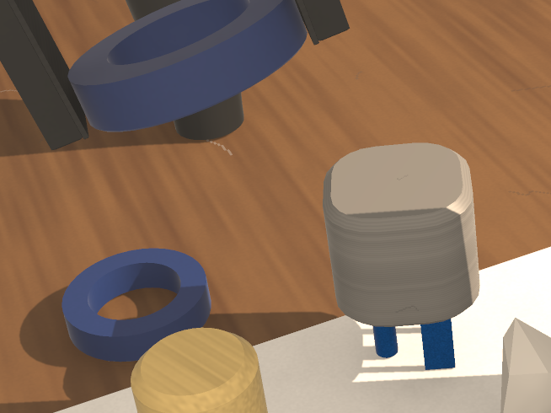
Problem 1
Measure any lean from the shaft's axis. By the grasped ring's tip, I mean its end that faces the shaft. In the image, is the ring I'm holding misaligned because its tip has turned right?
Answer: Yes
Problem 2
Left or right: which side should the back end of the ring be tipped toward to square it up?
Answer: Right
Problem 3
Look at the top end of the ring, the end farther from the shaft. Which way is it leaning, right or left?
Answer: Left
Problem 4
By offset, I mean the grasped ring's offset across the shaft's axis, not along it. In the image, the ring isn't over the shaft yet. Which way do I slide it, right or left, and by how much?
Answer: Left, 9.1 mm
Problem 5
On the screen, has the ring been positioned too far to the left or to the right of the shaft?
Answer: It has been positioned too far to the right.
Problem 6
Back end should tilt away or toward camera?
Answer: toward
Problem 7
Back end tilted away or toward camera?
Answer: away
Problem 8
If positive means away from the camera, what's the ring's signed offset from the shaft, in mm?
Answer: +1.3 mm
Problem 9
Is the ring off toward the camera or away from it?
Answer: away
